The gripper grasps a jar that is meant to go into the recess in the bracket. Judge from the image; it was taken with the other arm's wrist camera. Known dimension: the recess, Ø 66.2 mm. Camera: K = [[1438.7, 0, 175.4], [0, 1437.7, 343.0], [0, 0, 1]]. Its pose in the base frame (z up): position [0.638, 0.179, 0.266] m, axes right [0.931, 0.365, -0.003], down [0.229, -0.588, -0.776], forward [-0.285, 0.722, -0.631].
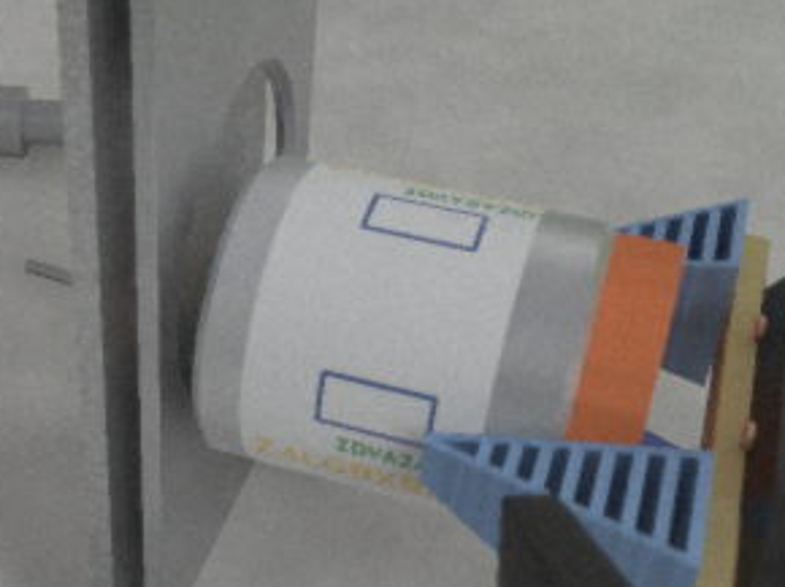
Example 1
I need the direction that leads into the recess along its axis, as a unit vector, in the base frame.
[-1.00, 0.00, 0.00]
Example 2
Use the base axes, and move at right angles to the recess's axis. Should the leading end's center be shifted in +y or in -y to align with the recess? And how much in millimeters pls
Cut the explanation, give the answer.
+y, 10.7 mm
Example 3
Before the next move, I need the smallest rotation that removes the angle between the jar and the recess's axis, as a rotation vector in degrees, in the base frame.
[0, 0, 0]
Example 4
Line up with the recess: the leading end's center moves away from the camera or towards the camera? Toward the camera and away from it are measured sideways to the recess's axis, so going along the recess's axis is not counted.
away
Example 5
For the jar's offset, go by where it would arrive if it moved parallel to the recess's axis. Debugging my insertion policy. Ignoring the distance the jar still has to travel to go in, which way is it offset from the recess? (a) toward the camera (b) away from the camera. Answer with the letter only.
a
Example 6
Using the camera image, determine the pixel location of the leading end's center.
[242, 301]
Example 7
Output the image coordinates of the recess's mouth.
[240, 232]
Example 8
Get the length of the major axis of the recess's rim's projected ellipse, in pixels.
329 px
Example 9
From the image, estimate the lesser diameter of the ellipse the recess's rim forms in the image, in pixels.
86 px
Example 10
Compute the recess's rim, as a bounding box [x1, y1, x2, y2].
[182, 68, 291, 391]
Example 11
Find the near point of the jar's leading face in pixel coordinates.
[204, 296]
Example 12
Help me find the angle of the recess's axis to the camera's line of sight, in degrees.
75°
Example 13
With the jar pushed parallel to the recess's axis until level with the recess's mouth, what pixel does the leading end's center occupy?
[221, 296]
